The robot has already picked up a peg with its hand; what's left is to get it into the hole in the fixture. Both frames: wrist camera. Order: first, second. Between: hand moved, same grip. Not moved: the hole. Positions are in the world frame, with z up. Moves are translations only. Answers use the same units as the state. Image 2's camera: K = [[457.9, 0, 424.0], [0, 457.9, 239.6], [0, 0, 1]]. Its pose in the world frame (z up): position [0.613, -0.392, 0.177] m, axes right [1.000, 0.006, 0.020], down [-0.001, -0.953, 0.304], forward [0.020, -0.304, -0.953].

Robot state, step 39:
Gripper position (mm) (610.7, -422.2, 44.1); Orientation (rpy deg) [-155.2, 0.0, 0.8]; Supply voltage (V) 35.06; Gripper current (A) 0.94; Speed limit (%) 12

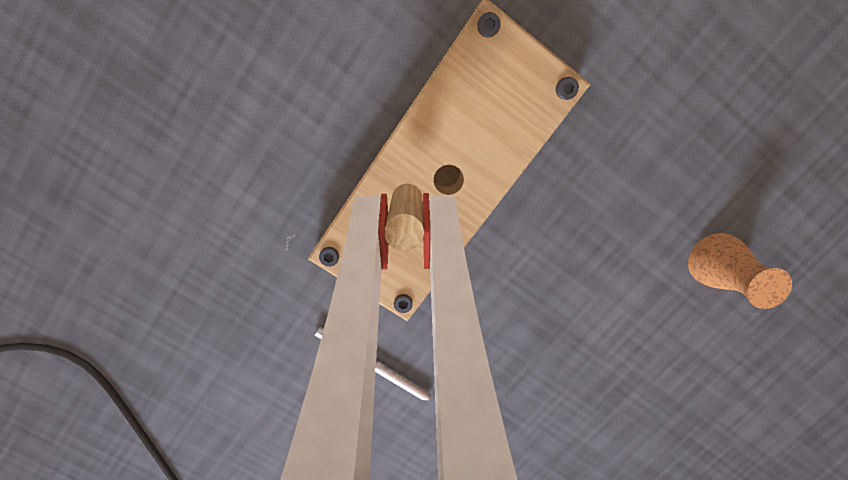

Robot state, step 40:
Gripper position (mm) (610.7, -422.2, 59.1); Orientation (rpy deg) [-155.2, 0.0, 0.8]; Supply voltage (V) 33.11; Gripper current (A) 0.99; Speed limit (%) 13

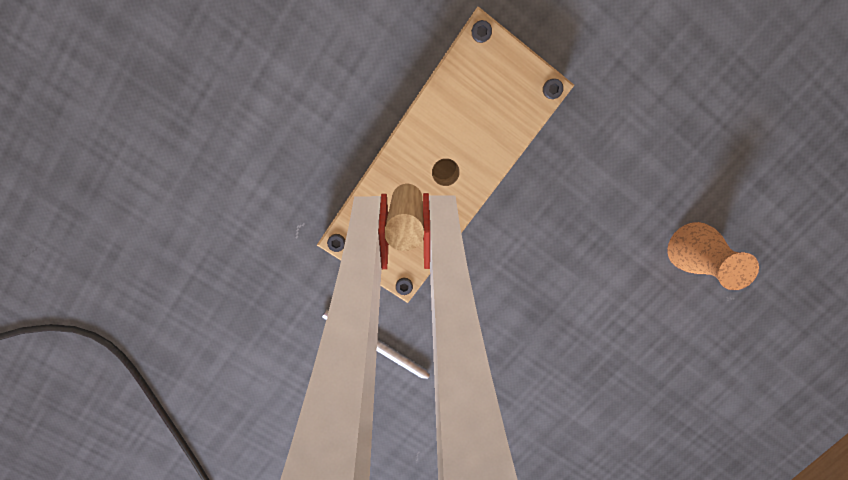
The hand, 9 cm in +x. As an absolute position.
(700.7, -422.2, 59.1)

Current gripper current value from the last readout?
0.99 A

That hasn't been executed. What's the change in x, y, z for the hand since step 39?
(0.0, 0.0, 15.0)
